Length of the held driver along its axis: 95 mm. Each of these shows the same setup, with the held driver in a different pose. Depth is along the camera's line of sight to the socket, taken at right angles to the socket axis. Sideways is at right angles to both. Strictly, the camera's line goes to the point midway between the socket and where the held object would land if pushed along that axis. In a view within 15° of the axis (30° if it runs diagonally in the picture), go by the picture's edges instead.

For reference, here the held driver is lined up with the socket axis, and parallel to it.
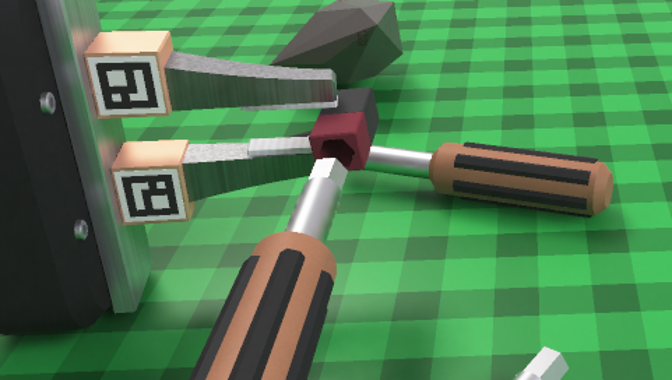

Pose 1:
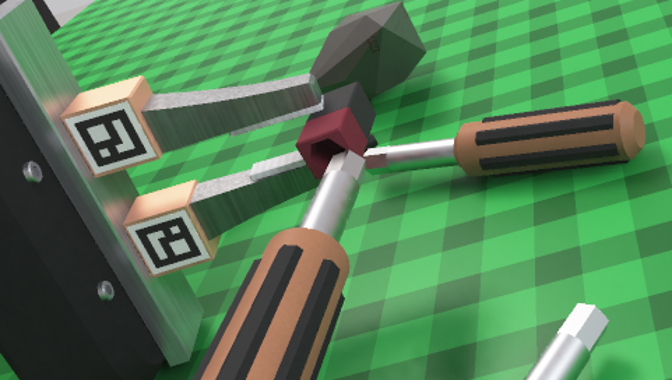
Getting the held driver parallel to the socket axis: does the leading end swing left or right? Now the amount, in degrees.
2° left
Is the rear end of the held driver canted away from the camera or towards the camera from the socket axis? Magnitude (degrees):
2° away
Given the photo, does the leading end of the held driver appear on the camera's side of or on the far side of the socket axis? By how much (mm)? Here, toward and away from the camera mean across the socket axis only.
0 mm
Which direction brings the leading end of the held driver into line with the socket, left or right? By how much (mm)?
6 mm left
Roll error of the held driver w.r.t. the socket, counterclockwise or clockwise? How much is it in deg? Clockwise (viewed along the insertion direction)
2° counterclockwise
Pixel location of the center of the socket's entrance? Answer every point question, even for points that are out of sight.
(327, 155)
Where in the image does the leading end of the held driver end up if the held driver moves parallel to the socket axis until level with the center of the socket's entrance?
(349, 163)

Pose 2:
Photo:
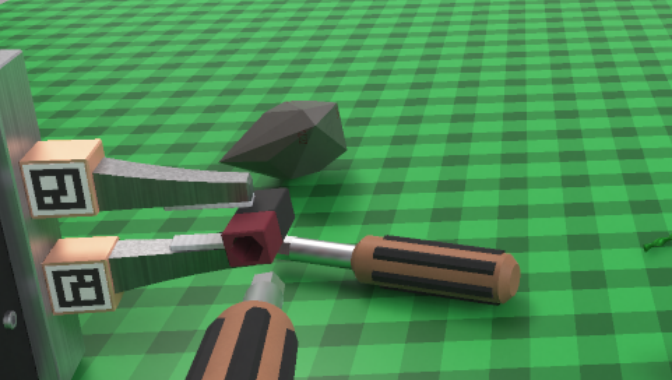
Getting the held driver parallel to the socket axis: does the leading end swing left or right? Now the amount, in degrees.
3° right
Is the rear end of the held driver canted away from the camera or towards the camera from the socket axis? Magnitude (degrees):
19° towards
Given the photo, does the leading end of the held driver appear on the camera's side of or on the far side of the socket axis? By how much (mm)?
9 mm to the camera's side
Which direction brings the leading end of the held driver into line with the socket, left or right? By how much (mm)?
9 mm left
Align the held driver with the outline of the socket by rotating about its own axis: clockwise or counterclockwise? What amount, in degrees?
0°
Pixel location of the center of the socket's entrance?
(246, 249)
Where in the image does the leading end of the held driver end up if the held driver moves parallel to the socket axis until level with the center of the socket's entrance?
(291, 238)

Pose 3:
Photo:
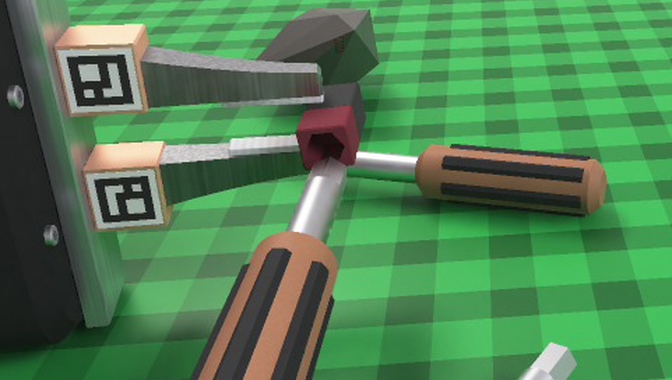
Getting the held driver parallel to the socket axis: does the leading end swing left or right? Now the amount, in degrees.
2° left
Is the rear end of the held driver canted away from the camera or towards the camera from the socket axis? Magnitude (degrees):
3° away
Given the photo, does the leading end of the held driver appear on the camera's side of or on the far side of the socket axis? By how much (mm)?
5 mm to the far side
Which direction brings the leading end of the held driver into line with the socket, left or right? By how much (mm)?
3 mm left
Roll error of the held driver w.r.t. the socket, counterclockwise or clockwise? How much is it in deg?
19° counterclockwise
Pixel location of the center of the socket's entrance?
(325, 148)
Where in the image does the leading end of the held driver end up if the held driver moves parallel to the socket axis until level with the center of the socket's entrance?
(331, 170)

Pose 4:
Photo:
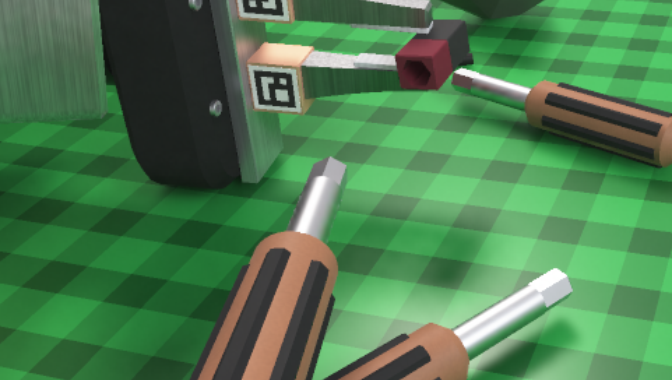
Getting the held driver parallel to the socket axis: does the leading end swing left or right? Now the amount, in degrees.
11° right
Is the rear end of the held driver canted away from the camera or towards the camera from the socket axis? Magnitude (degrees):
14° towards
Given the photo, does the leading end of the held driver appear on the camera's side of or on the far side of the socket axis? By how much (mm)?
2 mm to the far side
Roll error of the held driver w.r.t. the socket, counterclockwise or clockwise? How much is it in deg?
20° counterclockwise
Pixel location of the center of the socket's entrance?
(416, 73)
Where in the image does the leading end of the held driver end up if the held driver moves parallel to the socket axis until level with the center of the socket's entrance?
(414, 77)

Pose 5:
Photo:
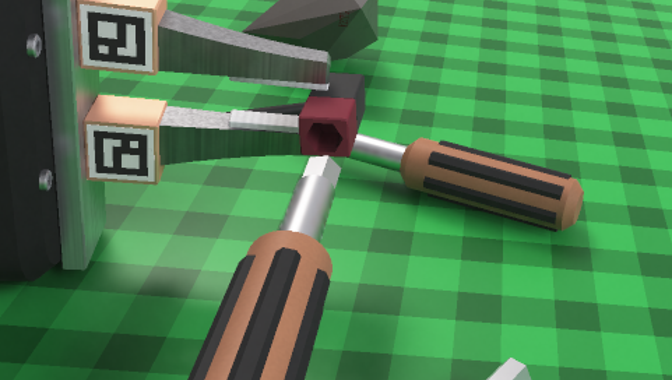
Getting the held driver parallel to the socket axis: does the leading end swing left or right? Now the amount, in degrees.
1° right
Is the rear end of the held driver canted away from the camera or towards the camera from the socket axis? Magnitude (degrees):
0°
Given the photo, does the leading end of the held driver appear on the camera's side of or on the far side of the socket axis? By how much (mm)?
3 mm to the far side
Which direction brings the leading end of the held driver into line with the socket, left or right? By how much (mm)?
2 mm left
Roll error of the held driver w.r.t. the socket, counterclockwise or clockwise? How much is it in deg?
9° counterclockwise
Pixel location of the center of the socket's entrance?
(324, 137)
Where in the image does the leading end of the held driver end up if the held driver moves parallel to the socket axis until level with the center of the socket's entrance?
(329, 152)

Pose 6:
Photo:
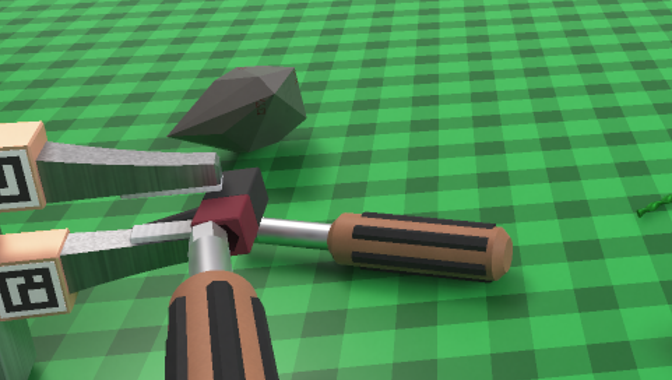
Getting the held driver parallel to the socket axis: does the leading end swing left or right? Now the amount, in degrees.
10° right
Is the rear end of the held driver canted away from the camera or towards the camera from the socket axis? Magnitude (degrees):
14° towards
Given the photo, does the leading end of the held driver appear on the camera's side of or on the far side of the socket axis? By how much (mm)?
2 mm to the camera's side
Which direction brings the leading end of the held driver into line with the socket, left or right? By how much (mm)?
3 mm right
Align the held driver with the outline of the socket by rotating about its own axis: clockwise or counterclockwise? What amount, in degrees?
4° clockwise
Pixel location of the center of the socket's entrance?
(220, 239)
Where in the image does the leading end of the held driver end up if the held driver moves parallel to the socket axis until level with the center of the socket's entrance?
(211, 228)
